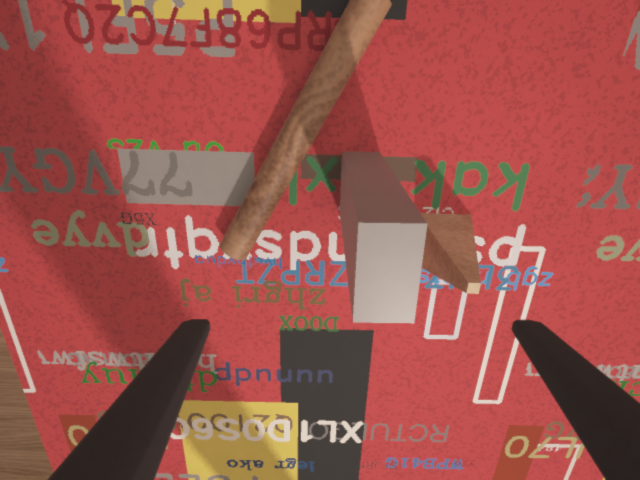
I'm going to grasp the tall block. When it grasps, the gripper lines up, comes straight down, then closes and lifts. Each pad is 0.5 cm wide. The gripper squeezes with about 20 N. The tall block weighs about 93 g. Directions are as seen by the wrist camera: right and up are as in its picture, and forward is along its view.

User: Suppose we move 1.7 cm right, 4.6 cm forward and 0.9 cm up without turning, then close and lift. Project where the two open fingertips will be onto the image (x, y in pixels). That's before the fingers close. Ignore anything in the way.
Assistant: [290, 272] and [497, 273]

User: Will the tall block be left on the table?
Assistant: No

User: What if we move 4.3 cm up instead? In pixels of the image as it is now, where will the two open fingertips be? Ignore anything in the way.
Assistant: [210, 154] and [512, 155]

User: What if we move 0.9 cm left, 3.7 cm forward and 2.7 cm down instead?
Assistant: [215, 381] and [434, 381]

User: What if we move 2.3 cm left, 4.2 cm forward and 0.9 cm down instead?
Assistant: [179, 323] and [391, 324]

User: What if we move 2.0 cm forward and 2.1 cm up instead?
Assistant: [228, 242] and [480, 242]
